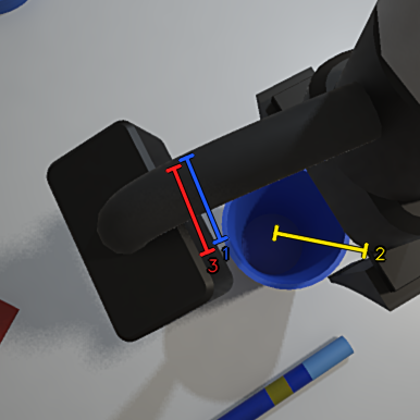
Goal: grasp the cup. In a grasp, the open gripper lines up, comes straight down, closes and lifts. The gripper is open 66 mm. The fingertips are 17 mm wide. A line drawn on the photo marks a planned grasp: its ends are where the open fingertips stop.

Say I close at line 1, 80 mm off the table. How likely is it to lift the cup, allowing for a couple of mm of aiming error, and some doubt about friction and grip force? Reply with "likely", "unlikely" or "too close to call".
unlikely
